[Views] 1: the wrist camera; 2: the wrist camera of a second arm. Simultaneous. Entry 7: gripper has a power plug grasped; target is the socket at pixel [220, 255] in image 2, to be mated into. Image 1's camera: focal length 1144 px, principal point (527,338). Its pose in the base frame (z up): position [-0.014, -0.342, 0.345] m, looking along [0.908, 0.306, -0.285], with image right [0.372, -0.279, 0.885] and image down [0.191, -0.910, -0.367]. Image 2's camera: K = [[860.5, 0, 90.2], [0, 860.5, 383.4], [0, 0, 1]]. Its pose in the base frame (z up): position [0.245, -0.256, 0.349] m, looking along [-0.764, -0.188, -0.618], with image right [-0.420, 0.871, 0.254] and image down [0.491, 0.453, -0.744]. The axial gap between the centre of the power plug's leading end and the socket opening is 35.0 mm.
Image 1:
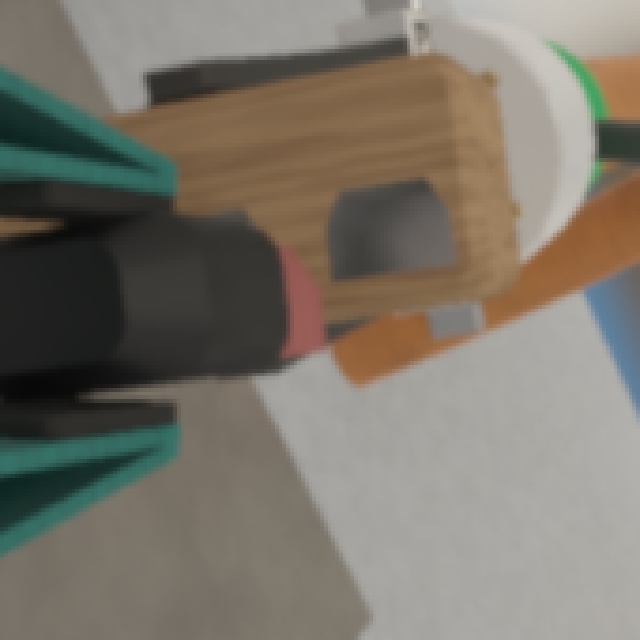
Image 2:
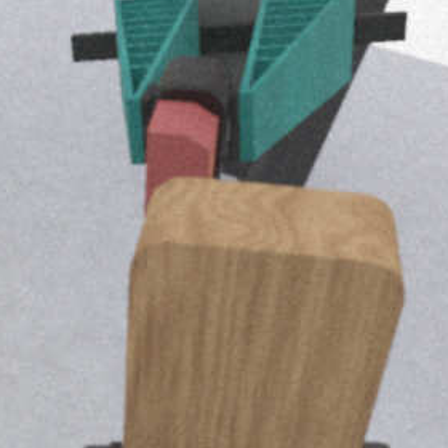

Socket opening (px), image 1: (387,228)
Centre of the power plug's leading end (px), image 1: (247,308)
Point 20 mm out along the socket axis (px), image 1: (331,218)
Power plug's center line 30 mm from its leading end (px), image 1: (88,308)
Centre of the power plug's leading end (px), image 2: (176,179)
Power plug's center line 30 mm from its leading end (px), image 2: (193,116)
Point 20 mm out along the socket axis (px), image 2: (229,195)
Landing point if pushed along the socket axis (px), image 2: (150,278)
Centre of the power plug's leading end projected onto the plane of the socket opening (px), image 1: (361,307)
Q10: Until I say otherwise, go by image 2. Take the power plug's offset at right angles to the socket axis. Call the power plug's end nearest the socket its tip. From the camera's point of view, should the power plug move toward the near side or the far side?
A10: Toward the near side.
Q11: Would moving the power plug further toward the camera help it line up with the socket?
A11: Yes
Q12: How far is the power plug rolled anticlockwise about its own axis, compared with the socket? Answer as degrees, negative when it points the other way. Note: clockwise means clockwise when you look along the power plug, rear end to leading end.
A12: 0
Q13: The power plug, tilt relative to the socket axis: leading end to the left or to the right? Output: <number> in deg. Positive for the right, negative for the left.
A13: 0
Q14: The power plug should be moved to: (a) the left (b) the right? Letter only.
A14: b
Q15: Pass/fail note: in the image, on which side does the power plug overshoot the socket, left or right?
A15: Left
